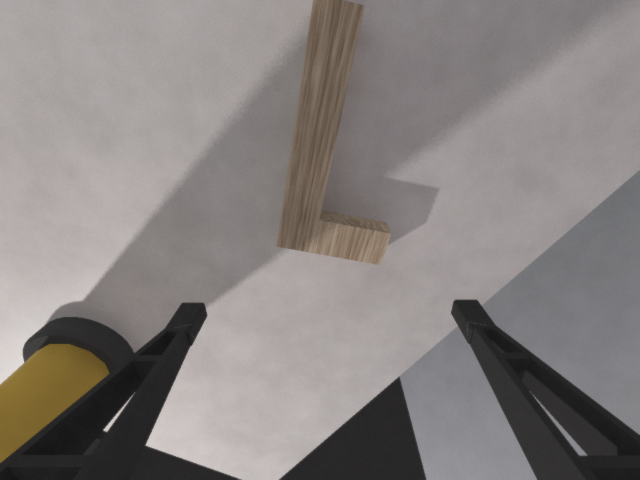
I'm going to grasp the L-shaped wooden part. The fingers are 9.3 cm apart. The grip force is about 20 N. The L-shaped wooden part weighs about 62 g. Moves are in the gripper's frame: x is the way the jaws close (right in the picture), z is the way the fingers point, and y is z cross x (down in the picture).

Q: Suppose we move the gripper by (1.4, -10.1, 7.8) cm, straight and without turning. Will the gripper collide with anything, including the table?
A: No.

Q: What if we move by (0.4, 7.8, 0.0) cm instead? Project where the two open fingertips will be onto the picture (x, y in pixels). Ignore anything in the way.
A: (245, 432) and (433, 432)

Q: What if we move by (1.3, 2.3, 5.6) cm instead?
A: (269, 277) and (430, 275)

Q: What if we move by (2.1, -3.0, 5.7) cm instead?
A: (276, 188) and (461, 184)

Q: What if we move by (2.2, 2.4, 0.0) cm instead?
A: (270, 354) and (495, 353)
